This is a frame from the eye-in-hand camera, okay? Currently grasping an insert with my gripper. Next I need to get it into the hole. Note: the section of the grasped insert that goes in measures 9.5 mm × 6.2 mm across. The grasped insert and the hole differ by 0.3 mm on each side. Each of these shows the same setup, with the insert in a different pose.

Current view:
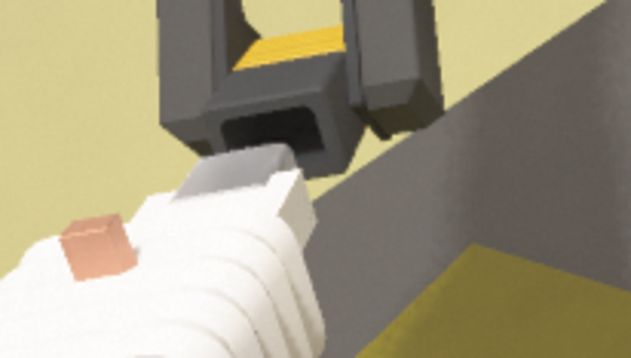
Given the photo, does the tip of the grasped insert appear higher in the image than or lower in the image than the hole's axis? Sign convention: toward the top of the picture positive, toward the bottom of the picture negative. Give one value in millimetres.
0
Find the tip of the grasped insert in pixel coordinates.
[261, 162]
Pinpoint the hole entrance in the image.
[273, 142]
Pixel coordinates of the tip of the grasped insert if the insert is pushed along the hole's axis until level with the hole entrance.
[273, 142]

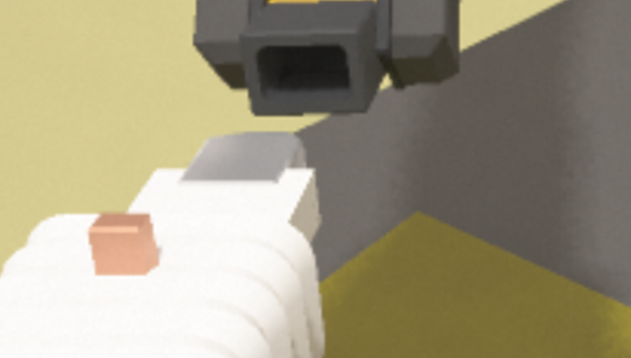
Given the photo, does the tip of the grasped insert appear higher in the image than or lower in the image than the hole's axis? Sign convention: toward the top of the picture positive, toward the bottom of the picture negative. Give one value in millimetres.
-2
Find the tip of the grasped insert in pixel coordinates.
[267, 147]
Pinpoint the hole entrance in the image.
[303, 74]
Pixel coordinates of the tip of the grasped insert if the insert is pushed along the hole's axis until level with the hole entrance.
[305, 89]

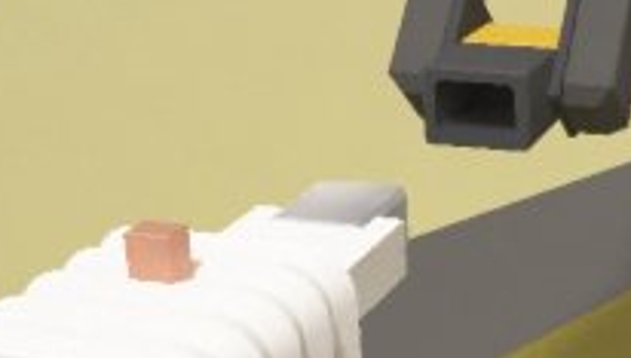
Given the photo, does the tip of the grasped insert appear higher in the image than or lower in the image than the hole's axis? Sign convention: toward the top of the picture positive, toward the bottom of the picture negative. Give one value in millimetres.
-1
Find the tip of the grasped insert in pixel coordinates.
[380, 199]
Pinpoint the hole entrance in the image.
[474, 109]
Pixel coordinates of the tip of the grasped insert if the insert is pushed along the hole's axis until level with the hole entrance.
[474, 121]

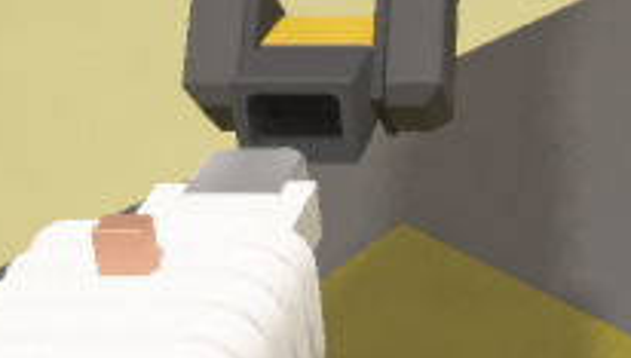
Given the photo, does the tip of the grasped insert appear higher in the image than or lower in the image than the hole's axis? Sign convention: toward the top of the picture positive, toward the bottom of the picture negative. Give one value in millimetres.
0
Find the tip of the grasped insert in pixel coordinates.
[270, 163]
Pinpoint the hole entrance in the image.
[295, 123]
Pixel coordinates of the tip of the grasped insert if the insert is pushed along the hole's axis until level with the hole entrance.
[295, 123]
